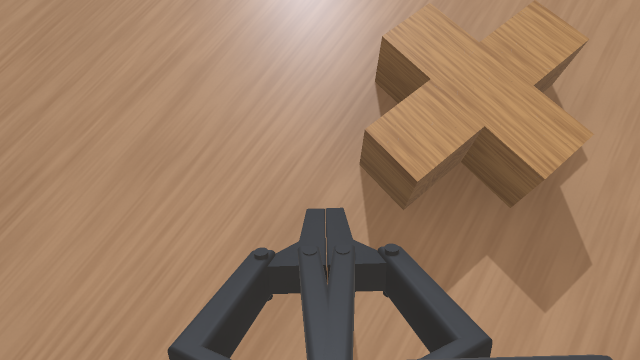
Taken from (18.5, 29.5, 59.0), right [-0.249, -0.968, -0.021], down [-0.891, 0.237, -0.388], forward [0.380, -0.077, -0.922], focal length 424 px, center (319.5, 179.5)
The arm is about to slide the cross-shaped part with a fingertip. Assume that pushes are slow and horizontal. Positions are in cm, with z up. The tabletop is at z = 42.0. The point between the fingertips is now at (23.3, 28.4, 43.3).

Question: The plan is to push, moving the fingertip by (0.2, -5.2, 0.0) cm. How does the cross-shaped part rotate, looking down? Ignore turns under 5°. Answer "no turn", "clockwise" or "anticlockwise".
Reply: anticlockwise
